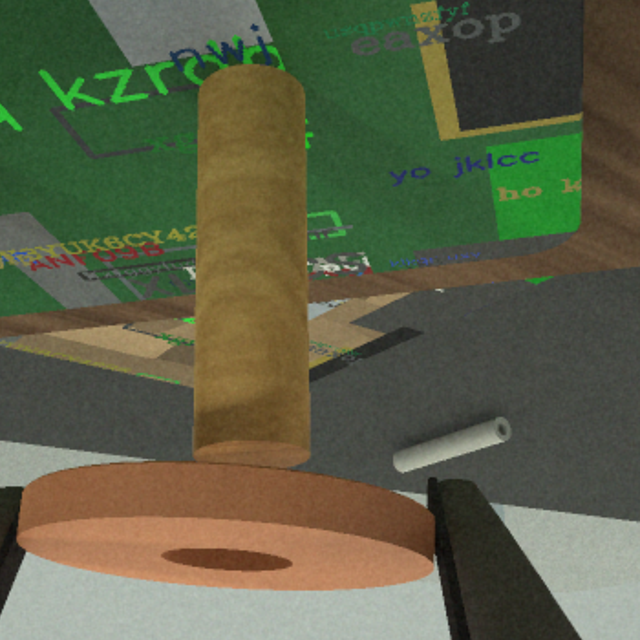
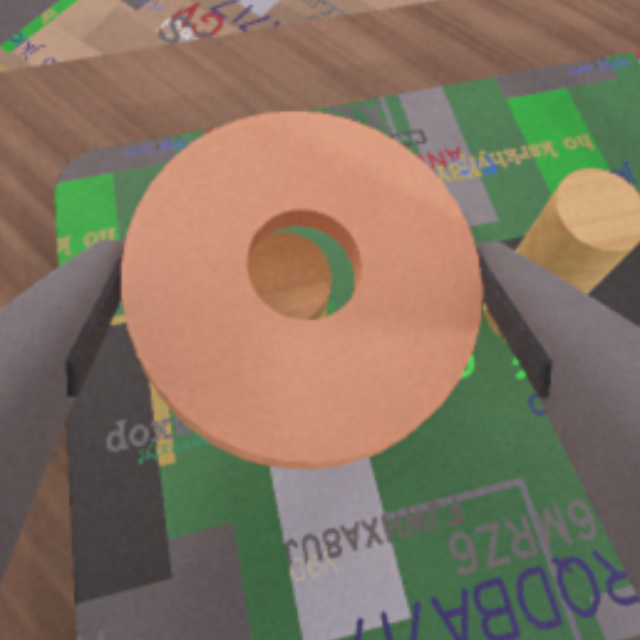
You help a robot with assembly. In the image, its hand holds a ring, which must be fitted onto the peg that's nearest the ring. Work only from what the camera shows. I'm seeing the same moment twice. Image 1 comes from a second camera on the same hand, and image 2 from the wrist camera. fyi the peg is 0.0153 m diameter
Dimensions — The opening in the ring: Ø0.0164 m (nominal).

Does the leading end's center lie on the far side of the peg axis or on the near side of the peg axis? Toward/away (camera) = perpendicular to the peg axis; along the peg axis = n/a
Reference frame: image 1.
near side
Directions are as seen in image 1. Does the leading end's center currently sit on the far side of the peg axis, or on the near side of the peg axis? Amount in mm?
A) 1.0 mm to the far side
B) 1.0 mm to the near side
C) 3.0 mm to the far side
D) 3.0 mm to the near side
D
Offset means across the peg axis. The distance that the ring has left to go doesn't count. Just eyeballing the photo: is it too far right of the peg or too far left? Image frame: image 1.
It's too far left.
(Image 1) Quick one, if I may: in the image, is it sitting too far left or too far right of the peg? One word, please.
left
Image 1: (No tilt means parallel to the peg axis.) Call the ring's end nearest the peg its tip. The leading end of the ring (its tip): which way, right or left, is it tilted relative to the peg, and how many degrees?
Right, 4°
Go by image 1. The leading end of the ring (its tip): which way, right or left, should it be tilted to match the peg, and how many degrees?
Left, 4°
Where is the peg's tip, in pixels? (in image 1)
(251, 456)
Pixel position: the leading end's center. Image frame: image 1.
(230, 513)
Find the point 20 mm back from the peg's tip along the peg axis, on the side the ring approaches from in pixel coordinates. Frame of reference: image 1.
(251, 610)
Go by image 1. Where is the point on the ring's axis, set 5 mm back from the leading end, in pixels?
(227, 552)
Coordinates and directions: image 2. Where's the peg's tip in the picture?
(283, 276)
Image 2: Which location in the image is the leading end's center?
(300, 277)
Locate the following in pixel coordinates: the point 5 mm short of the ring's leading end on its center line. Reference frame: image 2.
(303, 264)
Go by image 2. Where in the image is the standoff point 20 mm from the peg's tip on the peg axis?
(284, 223)
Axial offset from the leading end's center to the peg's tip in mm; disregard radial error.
8.2 mm
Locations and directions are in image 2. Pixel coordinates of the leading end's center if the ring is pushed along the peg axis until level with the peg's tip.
(298, 296)
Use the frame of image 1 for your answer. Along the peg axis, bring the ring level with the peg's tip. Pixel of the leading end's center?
(230, 450)
